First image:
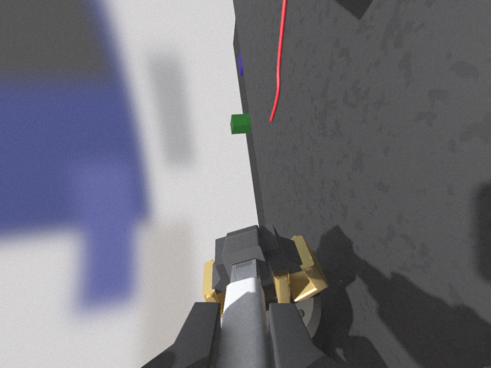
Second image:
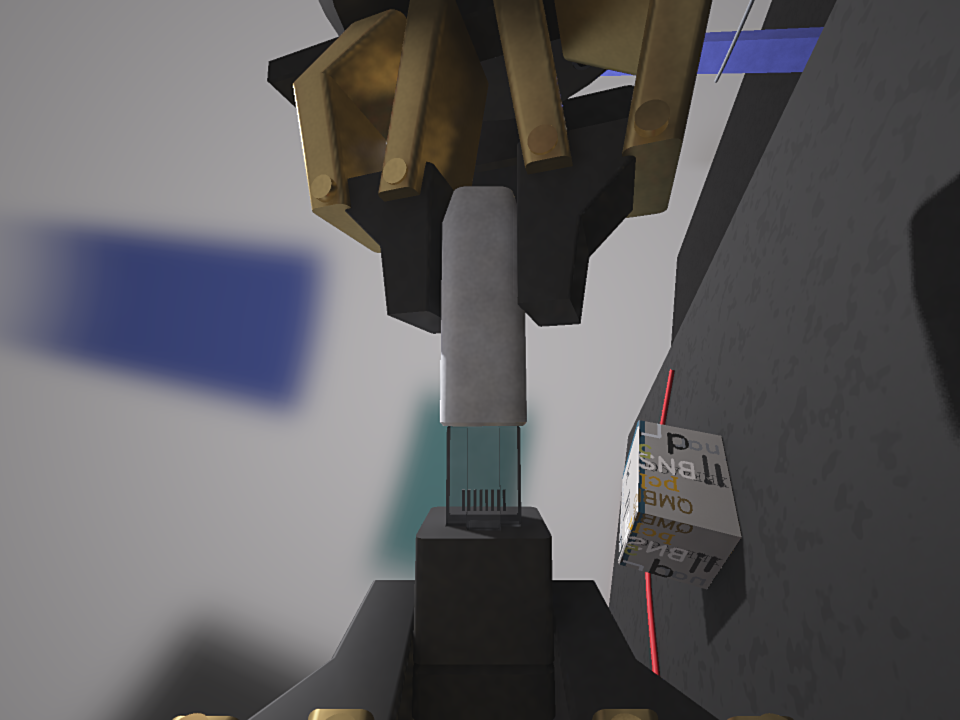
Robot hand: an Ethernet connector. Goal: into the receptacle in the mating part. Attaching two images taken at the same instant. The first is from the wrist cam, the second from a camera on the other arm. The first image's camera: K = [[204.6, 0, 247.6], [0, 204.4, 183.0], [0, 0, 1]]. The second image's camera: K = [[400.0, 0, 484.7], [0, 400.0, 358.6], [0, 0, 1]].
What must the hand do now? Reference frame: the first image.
It's lined up and straight, so guide it straight in.
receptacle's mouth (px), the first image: [246, 267]
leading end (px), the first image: [246, 267]
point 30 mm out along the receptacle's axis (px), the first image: [245, 323]
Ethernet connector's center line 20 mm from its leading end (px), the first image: [245, 300]
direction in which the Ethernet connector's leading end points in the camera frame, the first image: [0.00, -0.23, 0.97]
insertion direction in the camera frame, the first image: [0.00, -0.23, 0.97]
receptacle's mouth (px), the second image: [483, 520]
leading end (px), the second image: [483, 519]
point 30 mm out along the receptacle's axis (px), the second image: [484, 337]
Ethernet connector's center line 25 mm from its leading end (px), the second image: [483, 365]
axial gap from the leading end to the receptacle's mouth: 0.02 cm
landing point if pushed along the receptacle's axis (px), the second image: [483, 520]
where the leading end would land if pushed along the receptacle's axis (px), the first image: [246, 267]
